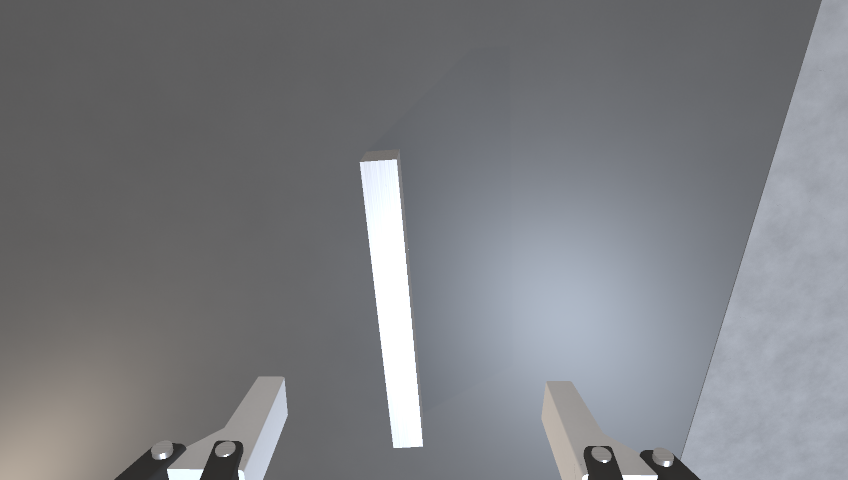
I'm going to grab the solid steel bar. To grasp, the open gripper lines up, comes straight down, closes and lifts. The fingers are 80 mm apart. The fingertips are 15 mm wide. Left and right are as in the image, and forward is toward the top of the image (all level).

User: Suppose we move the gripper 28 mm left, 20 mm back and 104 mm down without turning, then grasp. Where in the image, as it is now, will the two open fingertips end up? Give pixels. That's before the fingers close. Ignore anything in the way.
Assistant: [289, 299] and [441, 302]

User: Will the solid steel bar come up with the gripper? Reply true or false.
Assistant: true

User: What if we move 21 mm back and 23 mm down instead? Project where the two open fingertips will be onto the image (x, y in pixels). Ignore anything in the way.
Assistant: [308, 402] and [523, 405]

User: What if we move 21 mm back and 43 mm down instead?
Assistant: [319, 370] and [514, 373]

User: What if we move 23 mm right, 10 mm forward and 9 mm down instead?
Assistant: [362, 351] and [610, 355]
